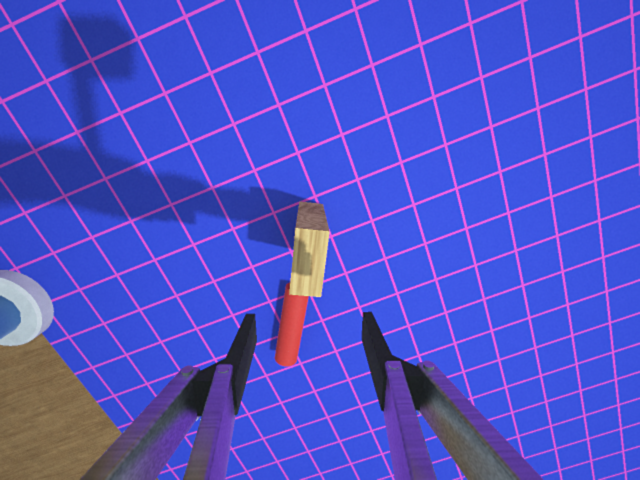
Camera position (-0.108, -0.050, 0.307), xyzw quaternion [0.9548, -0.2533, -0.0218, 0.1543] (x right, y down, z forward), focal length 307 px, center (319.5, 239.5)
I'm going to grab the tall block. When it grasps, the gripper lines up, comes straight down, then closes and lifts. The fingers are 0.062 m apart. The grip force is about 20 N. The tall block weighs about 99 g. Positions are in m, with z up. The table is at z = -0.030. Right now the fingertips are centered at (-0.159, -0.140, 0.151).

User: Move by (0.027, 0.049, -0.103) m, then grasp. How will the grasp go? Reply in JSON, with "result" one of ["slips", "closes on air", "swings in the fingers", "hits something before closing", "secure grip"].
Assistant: {"result": "closes on air"}

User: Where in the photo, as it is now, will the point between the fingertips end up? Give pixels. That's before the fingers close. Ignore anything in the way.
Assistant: (307, 200)

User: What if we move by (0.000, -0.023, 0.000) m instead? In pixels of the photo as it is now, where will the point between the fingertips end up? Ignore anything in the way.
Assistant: (328, 354)

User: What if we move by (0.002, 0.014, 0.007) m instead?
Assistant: (300, 313)

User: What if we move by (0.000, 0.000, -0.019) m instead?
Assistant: (309, 309)

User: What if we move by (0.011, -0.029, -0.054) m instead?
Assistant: (339, 307)
